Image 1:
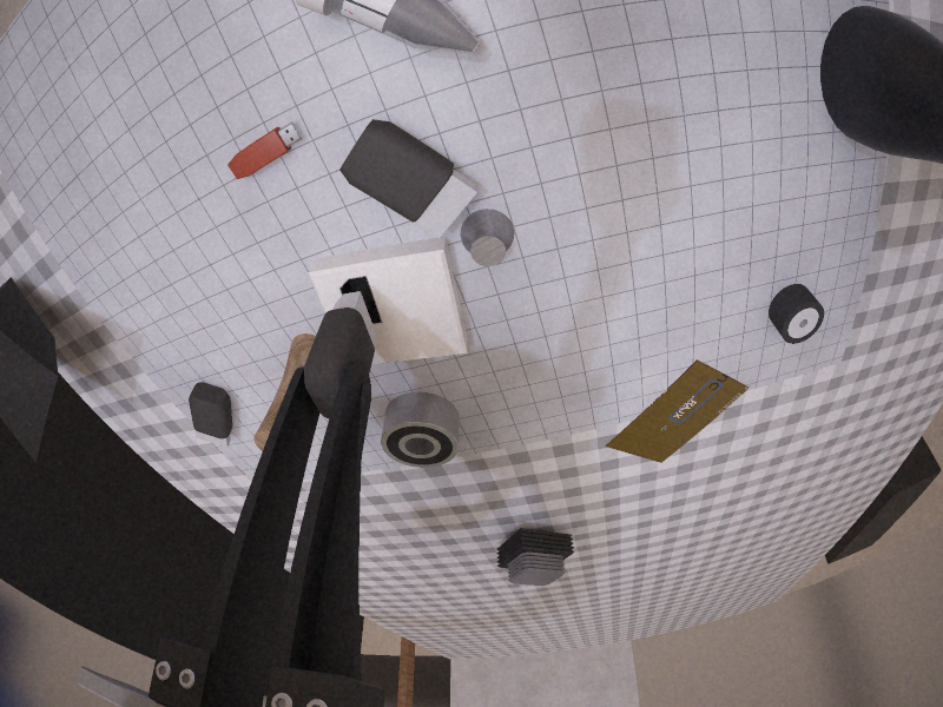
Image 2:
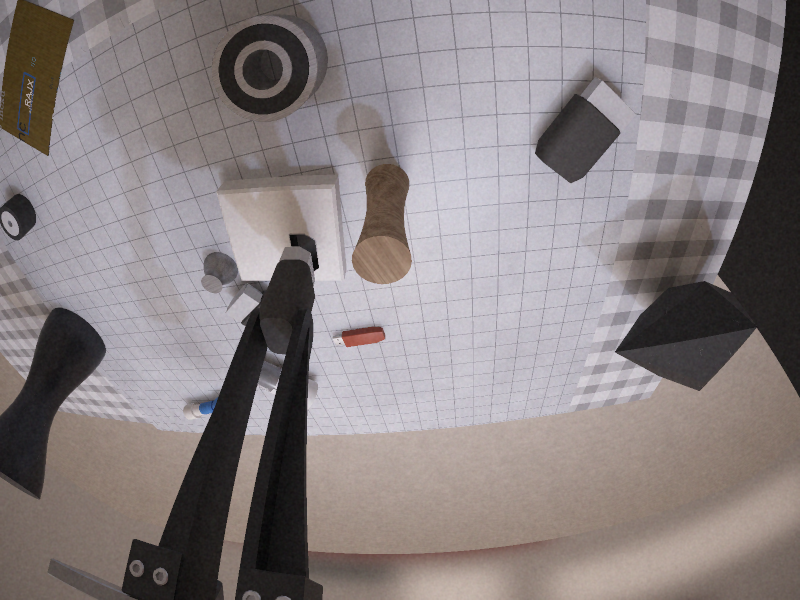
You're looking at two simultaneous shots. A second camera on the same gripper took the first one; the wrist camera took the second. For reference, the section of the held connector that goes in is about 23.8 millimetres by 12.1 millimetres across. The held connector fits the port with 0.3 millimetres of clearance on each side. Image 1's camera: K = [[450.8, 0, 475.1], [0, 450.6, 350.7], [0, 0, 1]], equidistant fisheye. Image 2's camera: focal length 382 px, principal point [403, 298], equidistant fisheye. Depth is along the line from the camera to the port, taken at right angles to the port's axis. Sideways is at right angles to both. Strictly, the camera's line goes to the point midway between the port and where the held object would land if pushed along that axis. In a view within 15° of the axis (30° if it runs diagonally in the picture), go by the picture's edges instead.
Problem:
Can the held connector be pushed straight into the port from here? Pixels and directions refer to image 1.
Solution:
Yes. It's lined up and straight, so slide it straight in.
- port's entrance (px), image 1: [360, 302]
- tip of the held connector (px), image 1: [355, 316]
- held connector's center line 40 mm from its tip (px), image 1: [333, 386]
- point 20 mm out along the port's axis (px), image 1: [350, 331]
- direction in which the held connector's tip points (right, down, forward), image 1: [0.00, -0.67, 0.74]
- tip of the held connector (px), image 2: [301, 266]
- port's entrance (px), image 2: [305, 254]
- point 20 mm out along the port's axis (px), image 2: [296, 279]
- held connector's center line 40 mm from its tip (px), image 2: [282, 326]
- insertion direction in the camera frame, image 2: [0.00, -0.67, 0.74]
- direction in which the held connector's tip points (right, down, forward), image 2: [0.00, -0.67, 0.74]
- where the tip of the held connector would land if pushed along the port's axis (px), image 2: [305, 254]
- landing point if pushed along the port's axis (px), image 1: [360, 302]
